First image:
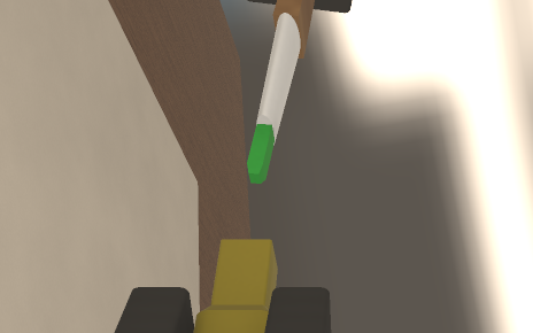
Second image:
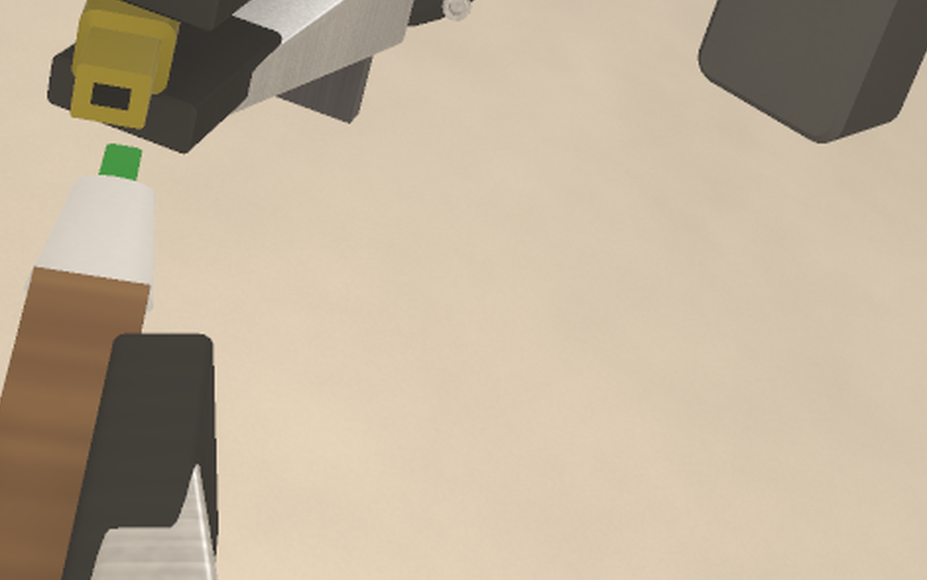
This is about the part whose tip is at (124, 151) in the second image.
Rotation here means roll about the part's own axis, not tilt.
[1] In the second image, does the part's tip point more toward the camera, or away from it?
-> Away
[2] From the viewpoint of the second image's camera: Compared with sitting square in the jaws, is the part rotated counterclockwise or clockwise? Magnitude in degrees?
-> Clockwise, 11 degrees
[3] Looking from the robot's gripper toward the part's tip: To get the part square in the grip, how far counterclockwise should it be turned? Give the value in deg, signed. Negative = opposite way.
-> +11
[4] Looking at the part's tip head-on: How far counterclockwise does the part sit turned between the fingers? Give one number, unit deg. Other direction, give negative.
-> +11
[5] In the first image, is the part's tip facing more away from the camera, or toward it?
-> Toward
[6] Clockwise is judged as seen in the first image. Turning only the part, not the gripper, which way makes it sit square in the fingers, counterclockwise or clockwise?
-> Clockwise
